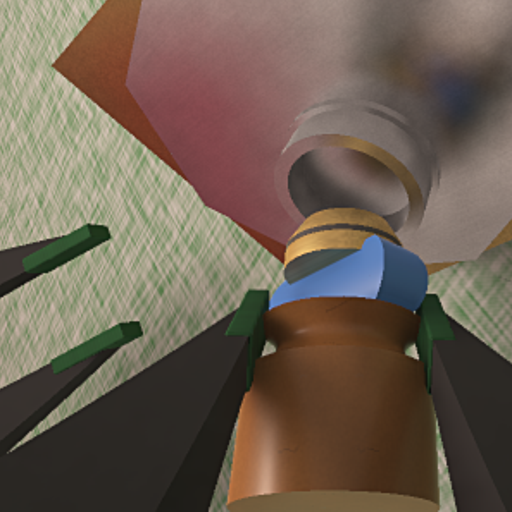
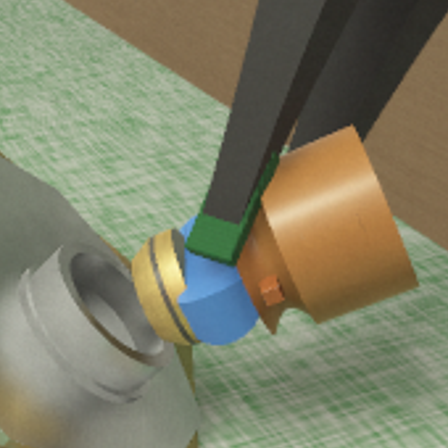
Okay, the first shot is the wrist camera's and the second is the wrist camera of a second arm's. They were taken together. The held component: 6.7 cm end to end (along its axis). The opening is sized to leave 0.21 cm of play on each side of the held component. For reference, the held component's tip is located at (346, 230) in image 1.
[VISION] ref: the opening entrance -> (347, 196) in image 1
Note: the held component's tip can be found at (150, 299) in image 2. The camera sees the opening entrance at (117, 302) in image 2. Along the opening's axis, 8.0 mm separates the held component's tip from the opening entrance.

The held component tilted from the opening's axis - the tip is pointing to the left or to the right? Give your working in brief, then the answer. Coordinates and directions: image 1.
Tip at (346, 230)
50 mm back along its center line: (337, 424)
If it were straight, that would be at (278, 394)
The difference has a component of 68.3 px to the right
At about 4.49 px/mm, that's 68.3 / 4.49 = 15.2 mm
Its rear end leans asin(15.2 / 50) = 18° that way, so its tip points to the left
=> left
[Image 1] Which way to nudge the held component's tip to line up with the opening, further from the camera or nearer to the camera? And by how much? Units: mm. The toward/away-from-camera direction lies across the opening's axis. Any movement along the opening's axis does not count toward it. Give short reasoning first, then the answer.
Image 1: tip at (346, 230), opening at (347, 196)
Image 2: tip at (150, 299), opening at (117, 302)
Let g be the gap along the axis, d the offset away from image 1's camera, and s the offset to the right in image 1
s ≈ 3.4 mm
In image 1 it looks 8.7 mm out along the axis: 0.73 g + 0.69 d - 0.01 s = 8.7
In image 2 it looks 7.3 mm out along the axis: 0.92 g - 0.26 d + 0.3 s = 7.3
Solving: g = 8.0 mm, d = 4.2 mm
=> 4.2 mm nearer
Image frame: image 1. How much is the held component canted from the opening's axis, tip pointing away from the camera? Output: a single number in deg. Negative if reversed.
-10
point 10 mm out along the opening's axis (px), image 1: (336, 221)
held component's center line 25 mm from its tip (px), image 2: (234, 266)
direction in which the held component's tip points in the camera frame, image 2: [-0.88, 0.37, 0.29]
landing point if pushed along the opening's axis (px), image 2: (130, 317)
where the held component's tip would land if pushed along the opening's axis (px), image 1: (354, 210)
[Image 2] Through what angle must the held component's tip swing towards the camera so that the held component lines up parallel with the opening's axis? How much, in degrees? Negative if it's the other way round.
-8
